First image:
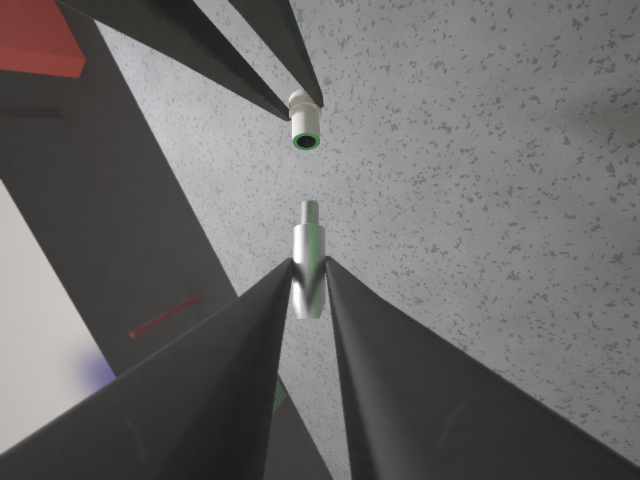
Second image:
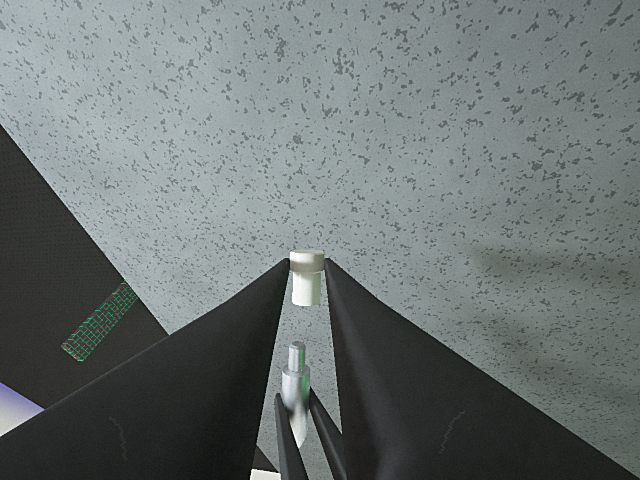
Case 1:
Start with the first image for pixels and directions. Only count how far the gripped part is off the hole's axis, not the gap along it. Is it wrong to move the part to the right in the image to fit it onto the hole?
Yes
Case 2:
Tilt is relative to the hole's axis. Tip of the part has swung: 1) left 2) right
2
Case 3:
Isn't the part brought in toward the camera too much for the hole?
No
